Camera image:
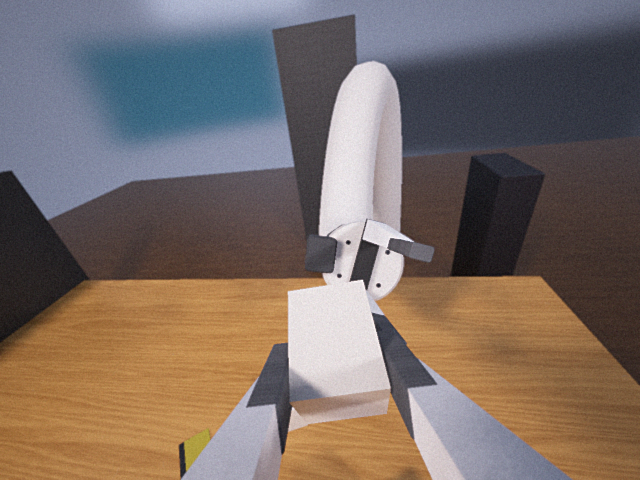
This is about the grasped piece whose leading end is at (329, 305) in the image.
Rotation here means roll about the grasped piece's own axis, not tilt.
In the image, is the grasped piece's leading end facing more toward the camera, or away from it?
away
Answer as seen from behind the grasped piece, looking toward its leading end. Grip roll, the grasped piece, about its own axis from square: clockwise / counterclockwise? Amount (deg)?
2.5° counterclockwise
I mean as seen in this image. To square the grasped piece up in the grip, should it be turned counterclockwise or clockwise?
clockwise
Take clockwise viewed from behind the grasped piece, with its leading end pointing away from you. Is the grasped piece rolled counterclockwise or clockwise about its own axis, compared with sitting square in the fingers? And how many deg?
2.5° counterclockwise
